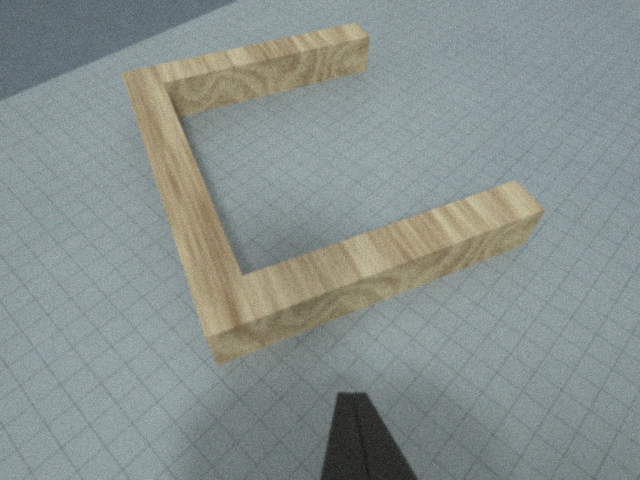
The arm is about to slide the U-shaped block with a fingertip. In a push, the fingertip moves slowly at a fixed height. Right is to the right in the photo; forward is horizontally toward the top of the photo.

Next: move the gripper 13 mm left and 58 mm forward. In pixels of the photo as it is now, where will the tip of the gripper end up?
[309, 248]

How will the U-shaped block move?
It slides along with almost no turn.

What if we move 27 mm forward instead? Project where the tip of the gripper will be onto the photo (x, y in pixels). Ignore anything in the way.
[347, 322]
